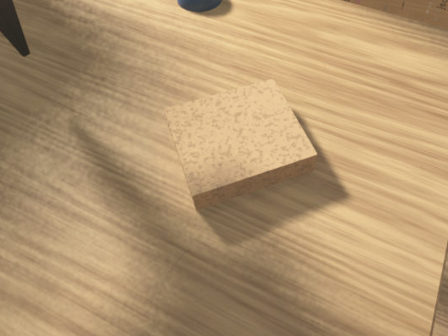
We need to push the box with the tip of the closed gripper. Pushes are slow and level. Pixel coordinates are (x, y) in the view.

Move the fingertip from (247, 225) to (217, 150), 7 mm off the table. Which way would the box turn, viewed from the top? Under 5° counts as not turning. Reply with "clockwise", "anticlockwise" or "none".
clockwise
